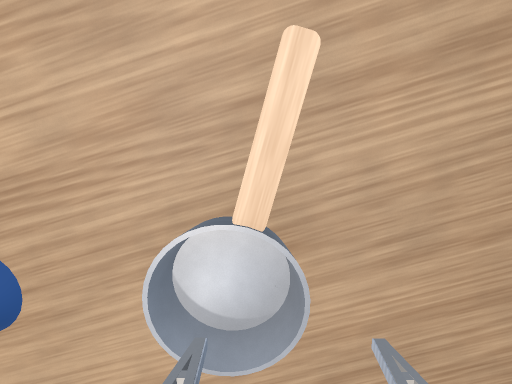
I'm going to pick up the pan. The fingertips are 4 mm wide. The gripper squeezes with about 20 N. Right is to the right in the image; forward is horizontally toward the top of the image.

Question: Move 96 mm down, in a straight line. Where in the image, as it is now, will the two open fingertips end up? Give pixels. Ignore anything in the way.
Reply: (230, 248) and (325, 247)

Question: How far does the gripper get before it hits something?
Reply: All the way
